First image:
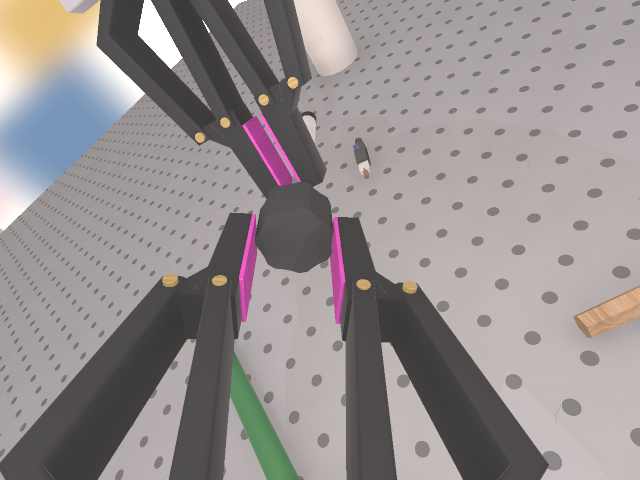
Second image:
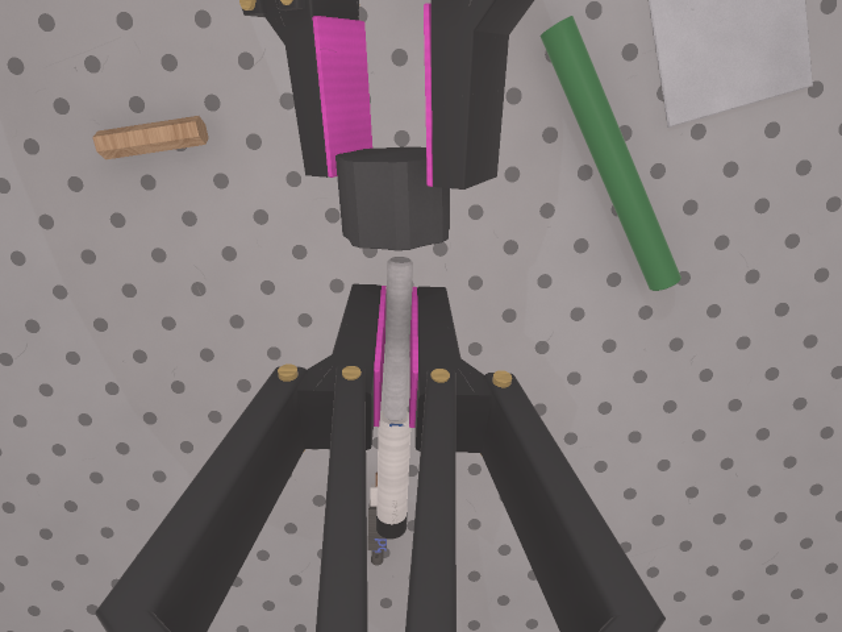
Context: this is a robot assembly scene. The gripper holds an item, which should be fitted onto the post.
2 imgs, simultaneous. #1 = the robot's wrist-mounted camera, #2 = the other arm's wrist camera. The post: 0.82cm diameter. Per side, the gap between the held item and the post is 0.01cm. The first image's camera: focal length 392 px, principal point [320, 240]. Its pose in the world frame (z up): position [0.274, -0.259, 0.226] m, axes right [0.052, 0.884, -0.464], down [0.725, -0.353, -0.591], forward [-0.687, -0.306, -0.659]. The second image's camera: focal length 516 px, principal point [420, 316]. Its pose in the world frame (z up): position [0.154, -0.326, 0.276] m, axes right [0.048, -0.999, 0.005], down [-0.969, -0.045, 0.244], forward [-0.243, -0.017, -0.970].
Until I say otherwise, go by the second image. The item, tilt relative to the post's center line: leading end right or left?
right
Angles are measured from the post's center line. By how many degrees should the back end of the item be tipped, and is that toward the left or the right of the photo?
4°, toward the right.
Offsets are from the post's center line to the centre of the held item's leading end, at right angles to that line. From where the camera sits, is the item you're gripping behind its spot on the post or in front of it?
In front
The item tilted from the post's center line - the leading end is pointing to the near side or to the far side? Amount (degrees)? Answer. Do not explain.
far side, 1°
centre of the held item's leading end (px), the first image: [296, 213]
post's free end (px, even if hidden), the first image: [296, 206]
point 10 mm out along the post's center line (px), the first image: [295, 217]
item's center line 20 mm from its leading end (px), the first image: [295, 237]
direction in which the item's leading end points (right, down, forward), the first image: [-0.03, -0.58, 0.82]
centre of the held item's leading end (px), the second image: [397, 234]
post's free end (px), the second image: [400, 259]
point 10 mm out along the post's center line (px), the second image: [401, 228]
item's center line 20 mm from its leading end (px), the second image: [394, 166]
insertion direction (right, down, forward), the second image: [-0.05, 0.92, 0.40]
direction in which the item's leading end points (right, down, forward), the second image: [0.03, 0.91, 0.42]
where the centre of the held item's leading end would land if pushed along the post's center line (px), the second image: [396, 260]
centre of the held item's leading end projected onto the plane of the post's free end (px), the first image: [297, 203]
